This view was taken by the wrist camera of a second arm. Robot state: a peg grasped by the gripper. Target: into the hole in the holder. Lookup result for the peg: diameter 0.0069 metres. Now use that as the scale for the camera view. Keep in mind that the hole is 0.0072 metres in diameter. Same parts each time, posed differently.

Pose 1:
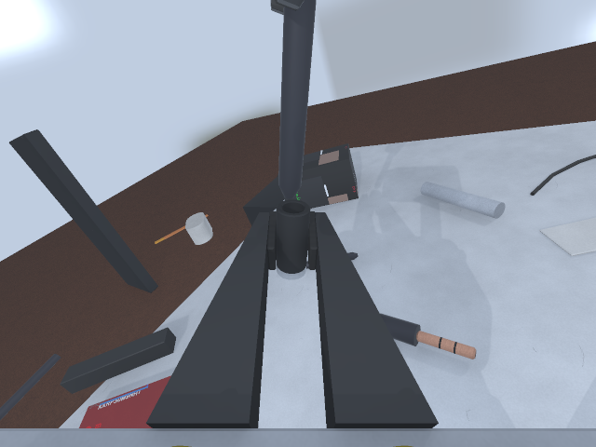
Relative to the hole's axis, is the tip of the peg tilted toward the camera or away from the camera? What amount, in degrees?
1 degree away

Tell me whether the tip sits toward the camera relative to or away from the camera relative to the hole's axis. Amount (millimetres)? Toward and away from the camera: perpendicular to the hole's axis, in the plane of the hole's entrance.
0.2 mm toward

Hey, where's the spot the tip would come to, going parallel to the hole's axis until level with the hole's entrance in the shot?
(288,207)

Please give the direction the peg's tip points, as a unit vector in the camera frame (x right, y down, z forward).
[-0.06, 0.83, 0.56]

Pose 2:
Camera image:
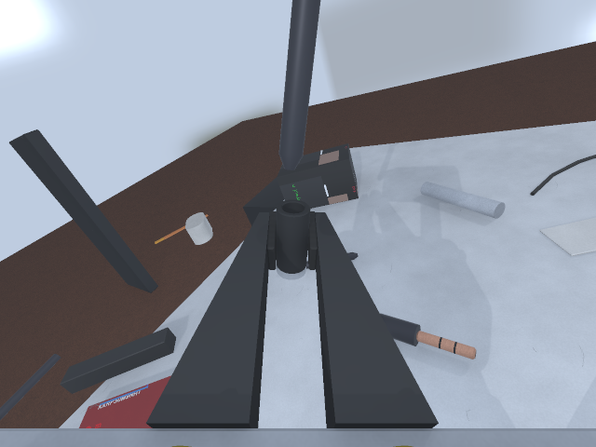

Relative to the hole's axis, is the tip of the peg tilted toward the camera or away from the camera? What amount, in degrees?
14 degrees toward

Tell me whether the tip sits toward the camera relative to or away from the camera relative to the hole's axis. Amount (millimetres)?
0.2 mm toward

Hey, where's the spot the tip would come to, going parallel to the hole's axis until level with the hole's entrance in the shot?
(288,207)

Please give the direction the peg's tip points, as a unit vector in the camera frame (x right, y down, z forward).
[-0.10, 0.94, 0.32]

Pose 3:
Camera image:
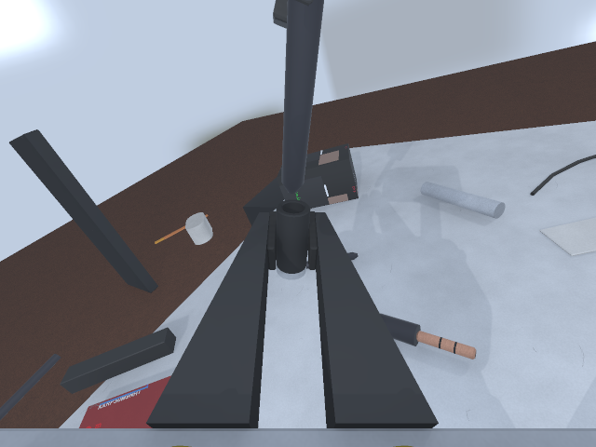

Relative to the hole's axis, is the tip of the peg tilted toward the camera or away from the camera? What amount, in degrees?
17 degrees away

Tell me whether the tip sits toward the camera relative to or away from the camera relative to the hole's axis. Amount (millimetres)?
3.5 mm away

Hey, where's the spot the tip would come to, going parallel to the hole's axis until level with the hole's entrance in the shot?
(291,201)

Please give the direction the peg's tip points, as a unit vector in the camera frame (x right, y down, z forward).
[-0.05, 0.65, 0.76]

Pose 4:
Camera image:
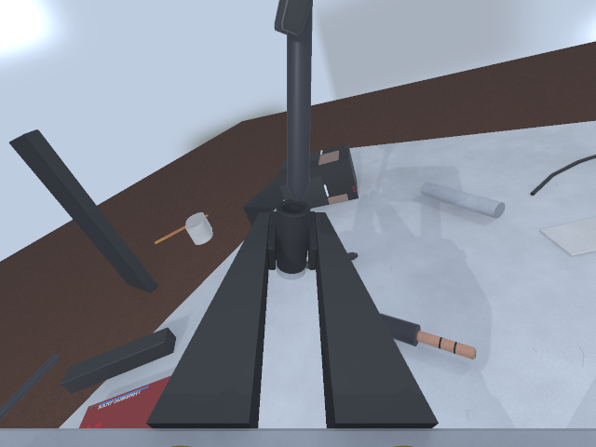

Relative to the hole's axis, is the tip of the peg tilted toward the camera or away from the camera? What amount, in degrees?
20 degrees toward

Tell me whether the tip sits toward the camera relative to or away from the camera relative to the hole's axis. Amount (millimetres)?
0.2 mm away

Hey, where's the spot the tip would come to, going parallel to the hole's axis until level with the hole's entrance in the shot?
(297,207)

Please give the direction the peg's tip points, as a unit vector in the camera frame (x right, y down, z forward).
[-0.01, 0.97, 0.23]

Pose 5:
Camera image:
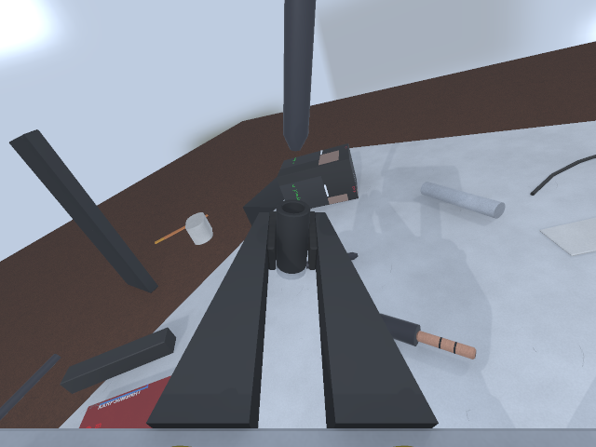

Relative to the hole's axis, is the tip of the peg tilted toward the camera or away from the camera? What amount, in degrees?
0 degrees

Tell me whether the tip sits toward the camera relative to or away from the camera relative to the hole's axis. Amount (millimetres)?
0.0 mm

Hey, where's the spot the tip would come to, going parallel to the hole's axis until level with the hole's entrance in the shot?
(293,207)

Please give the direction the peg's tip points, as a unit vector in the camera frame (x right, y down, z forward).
[-0.03, 0.84, 0.54]

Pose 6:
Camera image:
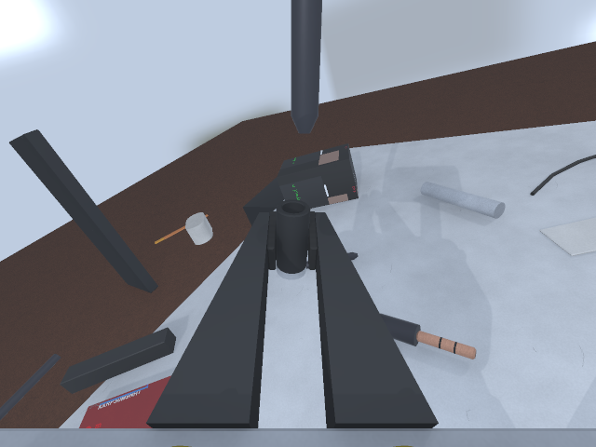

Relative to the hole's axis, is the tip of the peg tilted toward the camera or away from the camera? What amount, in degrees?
9 degrees toward

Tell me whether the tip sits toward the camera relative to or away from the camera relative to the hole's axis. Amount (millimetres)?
3.4 mm toward

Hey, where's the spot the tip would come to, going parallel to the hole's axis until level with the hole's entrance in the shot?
(300,212)

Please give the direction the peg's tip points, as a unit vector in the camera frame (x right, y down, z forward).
[0.00, 0.92, 0.40]

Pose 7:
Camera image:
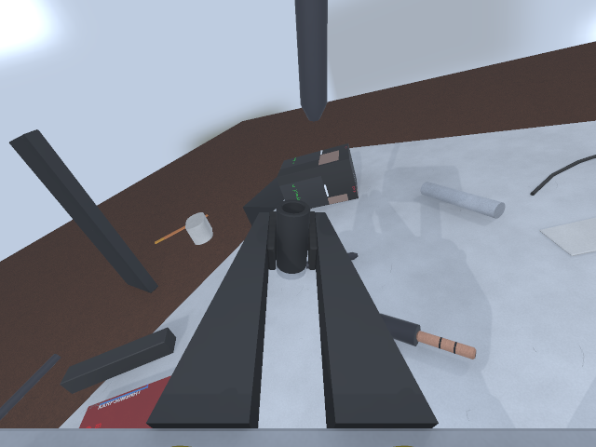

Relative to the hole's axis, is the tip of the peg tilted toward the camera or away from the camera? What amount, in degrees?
8 degrees away

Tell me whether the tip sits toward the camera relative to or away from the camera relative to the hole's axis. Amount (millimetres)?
1.1 mm away

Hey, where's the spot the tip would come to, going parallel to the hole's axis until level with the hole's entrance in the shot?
(308,206)

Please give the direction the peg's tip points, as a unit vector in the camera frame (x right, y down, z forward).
[0.07, 0.75, 0.65]

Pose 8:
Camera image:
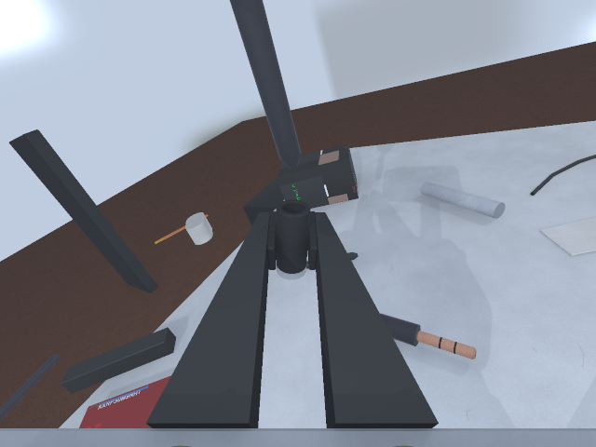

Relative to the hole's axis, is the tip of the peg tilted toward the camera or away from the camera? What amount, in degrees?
12 degrees away

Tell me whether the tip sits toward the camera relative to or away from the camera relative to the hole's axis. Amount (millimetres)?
8.5 mm away

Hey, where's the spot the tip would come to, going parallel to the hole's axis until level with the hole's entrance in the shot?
(292,194)

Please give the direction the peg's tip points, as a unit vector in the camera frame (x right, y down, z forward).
[0.24, 0.70, 0.68]
